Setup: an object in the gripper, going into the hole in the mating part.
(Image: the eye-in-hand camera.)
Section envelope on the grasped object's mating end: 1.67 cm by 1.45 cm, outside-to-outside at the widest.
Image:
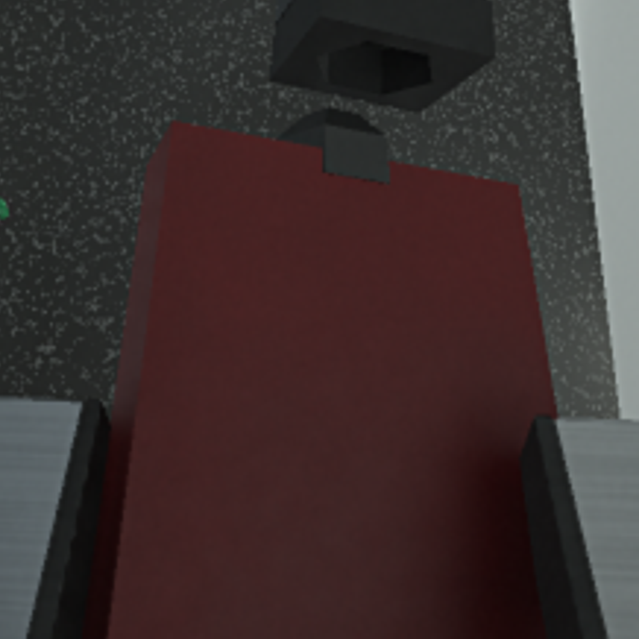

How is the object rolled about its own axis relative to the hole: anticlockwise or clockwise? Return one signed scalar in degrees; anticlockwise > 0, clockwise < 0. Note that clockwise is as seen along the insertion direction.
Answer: -2

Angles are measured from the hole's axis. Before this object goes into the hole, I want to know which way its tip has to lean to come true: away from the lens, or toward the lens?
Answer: Toward the lens

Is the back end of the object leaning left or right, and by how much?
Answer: Right, 4°

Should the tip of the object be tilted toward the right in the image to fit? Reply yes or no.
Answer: yes
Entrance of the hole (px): (375, 70)
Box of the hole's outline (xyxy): [317, 42, 431, 93]
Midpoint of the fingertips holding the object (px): (314, 432)
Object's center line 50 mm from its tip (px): (340, 618)
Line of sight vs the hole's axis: 65°
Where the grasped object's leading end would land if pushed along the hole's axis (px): (335, 69)
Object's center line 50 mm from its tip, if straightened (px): (306, 610)
